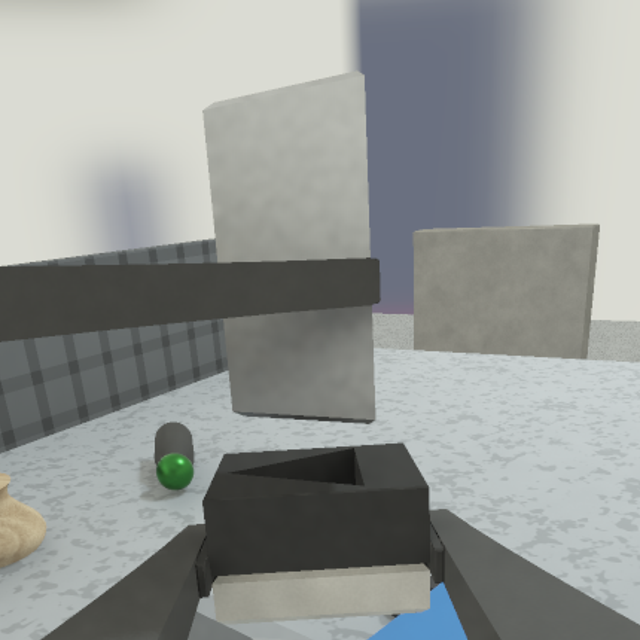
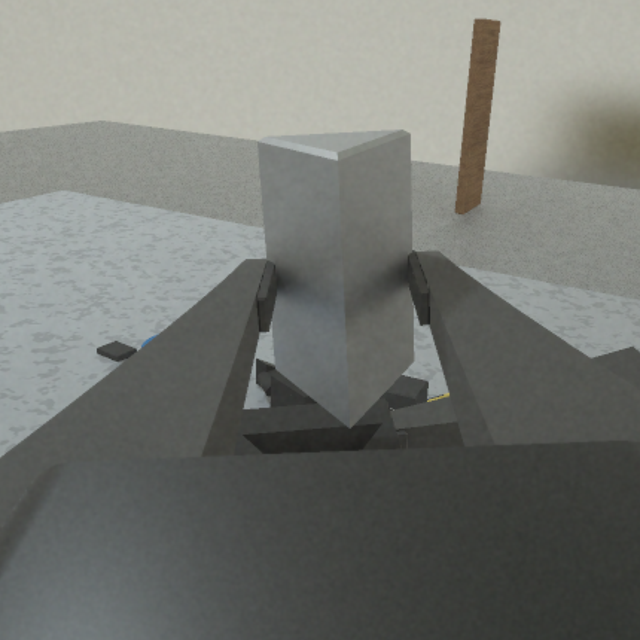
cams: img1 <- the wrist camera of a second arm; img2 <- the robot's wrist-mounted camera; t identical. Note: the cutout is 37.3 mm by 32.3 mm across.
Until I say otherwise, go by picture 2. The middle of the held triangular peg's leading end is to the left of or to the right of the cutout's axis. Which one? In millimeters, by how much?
8.7 mm right

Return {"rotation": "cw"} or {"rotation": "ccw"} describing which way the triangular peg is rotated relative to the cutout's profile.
{"rotation": "cw"}

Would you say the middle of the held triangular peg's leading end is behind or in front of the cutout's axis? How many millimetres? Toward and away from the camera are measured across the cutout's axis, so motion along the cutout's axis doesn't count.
3.8 mm behind

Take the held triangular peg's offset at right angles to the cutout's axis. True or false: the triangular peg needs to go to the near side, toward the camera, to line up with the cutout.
True
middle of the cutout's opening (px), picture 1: (314, 467)
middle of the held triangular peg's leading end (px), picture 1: (326, 412)
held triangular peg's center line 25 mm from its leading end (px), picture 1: (319, 295)
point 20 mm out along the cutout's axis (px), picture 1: (309, 384)
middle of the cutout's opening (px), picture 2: (315, 451)
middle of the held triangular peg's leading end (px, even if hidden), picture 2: (346, 388)
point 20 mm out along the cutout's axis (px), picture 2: (310, 379)
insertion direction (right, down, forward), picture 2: [0.05, 0.95, 0.30]
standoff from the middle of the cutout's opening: 15.0 mm
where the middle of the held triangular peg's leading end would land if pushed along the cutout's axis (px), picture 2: (349, 441)
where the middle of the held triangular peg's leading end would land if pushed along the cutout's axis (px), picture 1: (329, 476)

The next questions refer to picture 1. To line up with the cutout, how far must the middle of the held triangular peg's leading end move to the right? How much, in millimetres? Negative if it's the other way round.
-3.5

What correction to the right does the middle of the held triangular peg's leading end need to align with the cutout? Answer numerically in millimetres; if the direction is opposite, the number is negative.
-3.5
